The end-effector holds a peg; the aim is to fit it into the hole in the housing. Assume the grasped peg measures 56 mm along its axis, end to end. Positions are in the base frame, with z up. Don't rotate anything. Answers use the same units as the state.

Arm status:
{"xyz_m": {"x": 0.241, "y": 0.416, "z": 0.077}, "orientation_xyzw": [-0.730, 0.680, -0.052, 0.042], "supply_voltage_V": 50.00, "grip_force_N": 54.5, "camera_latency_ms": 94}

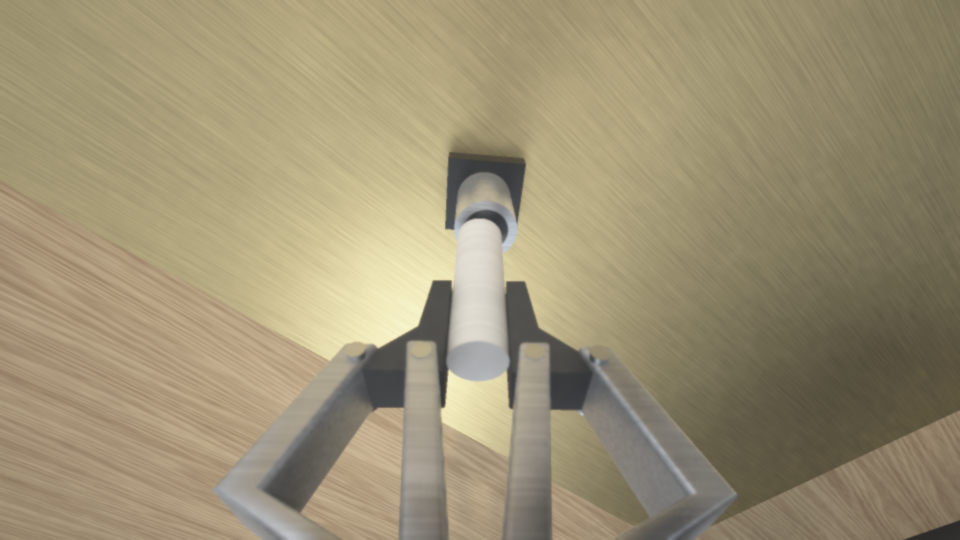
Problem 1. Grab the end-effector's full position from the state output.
{"x": 0.241, "y": 0.416, "z": 0.077}
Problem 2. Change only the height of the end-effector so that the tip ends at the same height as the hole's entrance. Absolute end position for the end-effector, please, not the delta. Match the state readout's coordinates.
{"x": 0.241, "y": 0.416, "z": 0.074}
